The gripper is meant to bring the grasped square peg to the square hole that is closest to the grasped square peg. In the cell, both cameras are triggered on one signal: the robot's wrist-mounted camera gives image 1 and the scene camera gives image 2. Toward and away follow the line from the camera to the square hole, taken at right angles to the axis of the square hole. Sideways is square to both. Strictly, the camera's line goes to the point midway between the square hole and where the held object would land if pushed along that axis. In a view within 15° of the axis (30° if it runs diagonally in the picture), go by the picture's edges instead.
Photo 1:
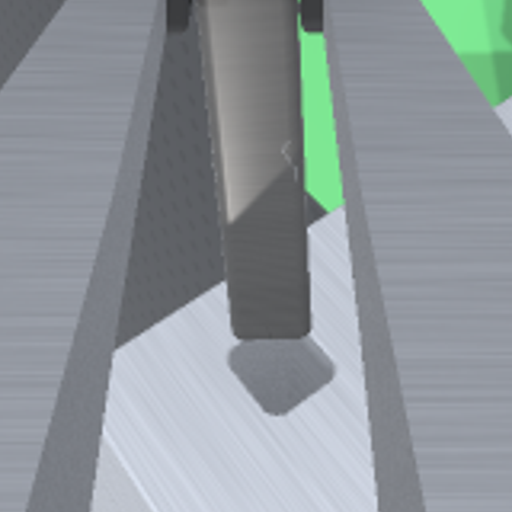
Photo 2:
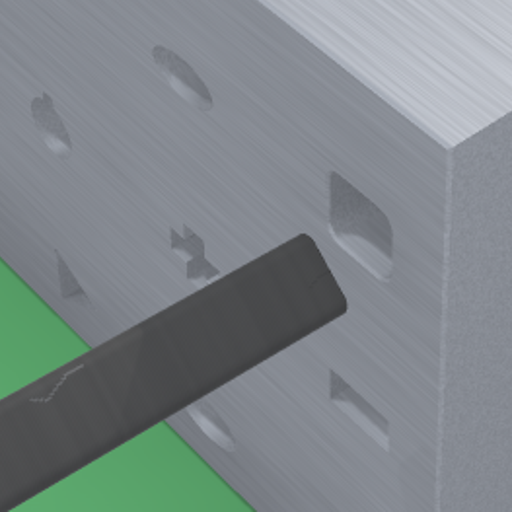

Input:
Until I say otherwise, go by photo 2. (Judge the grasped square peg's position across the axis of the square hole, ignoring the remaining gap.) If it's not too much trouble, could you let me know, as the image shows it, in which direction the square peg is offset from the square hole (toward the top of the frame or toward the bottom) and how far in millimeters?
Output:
Toward the bottom of the frame, 3 mm

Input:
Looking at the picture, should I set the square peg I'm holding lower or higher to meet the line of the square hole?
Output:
higher

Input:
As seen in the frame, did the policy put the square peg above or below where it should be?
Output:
Below

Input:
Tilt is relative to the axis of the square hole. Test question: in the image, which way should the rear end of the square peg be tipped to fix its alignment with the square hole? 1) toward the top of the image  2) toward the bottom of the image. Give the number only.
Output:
2

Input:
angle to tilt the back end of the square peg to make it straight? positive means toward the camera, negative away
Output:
-3°

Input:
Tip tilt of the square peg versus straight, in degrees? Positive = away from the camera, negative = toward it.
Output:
+3°

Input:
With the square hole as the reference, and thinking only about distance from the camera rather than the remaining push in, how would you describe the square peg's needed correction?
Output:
Further from the camera
